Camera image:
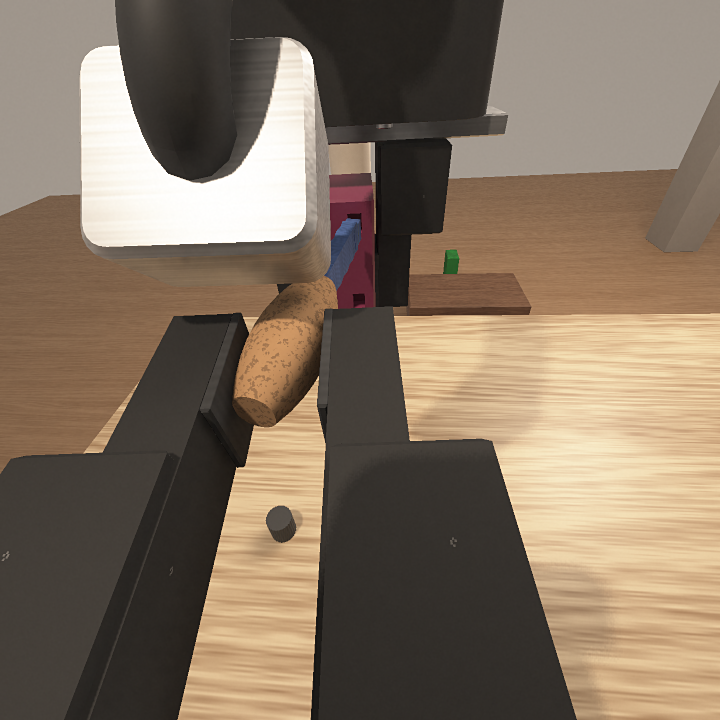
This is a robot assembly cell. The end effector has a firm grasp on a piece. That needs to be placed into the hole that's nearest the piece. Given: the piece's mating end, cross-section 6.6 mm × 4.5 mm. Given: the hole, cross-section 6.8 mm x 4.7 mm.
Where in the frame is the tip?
(354, 228)
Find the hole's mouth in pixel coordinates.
(354, 223)
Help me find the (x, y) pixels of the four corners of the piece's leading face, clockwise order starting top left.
(347, 218), (360, 218), (361, 238), (348, 237)
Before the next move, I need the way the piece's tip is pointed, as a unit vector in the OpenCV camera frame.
[0.24, -0.71, 0.67]
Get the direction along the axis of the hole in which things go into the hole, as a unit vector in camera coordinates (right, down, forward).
[-0.02, -0.70, 0.71]
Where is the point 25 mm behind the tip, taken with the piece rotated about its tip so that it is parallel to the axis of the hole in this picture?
(354, 267)
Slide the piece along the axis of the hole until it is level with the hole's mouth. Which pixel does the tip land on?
(354, 222)
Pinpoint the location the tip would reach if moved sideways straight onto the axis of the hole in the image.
(354, 229)
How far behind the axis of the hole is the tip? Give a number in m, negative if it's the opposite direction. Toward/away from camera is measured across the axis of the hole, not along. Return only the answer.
-0.0005
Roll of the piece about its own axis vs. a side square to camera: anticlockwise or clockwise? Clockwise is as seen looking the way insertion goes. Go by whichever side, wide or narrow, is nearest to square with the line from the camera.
Anticlockwise
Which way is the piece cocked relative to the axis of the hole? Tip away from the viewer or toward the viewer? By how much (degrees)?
2 degrees toward
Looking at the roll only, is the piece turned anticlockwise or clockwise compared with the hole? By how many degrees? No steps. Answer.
0 degrees
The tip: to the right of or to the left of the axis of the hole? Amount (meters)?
0.0001 m left
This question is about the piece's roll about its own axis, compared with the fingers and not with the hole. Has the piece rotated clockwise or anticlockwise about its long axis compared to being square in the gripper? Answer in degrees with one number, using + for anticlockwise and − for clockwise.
0
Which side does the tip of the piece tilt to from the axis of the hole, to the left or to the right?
Right
